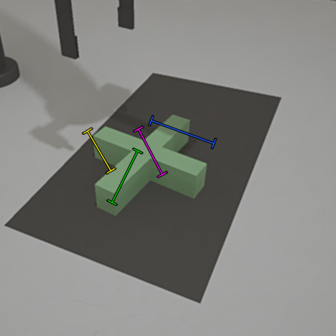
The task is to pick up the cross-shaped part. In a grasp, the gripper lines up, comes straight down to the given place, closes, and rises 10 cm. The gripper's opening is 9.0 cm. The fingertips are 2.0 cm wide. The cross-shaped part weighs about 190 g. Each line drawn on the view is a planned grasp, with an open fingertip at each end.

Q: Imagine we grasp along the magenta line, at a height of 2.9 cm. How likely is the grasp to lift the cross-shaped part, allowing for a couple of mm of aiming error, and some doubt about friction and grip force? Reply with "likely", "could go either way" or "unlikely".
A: likely
